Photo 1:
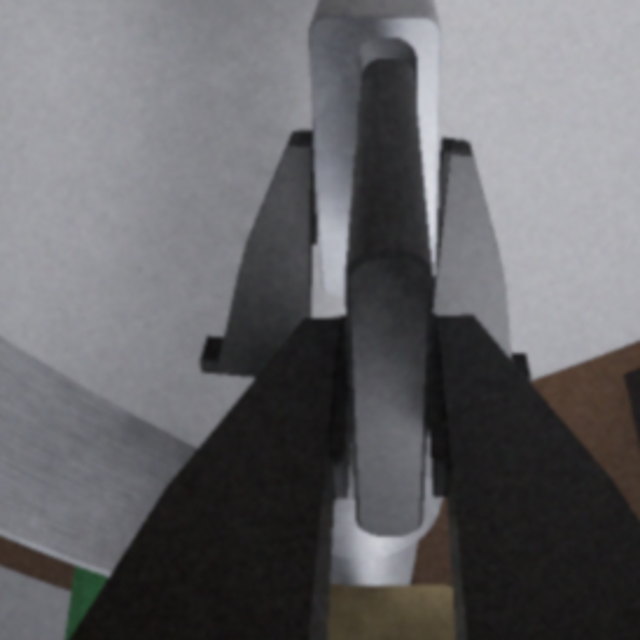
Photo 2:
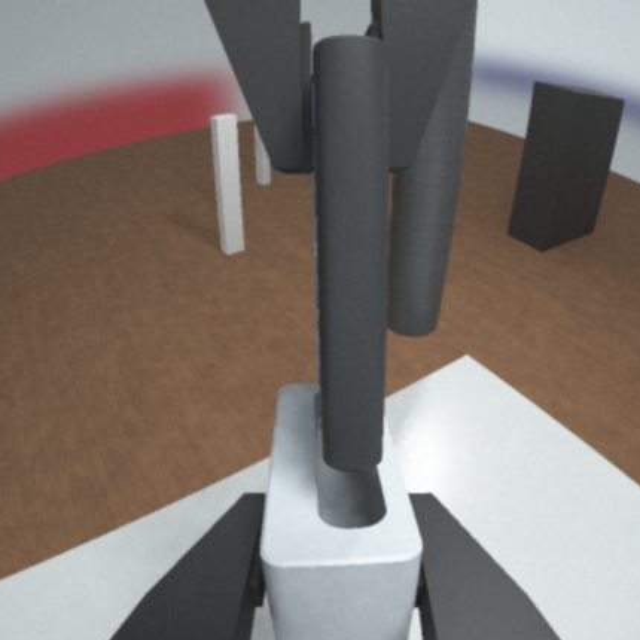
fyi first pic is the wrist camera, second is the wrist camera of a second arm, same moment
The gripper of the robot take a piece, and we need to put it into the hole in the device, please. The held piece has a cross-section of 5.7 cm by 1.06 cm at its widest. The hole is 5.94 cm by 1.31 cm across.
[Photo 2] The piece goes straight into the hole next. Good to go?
Yes. It's lined up and straight, so slide it straight in.
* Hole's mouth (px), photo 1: (387, 163)
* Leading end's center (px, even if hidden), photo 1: (388, 184)
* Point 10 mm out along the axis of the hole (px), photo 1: (387, 184)
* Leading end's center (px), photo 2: (343, 399)
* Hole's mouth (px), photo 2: (343, 442)
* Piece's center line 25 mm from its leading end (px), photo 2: (342, 289)
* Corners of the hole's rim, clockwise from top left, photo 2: (313, 389), (359, 387), (390, 526), (318, 530)
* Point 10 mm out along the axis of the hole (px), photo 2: (343, 404)
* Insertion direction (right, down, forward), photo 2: [0.02, 0.93, 0.37]
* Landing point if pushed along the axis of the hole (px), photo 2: (343, 441)
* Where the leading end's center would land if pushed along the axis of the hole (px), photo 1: (388, 161)
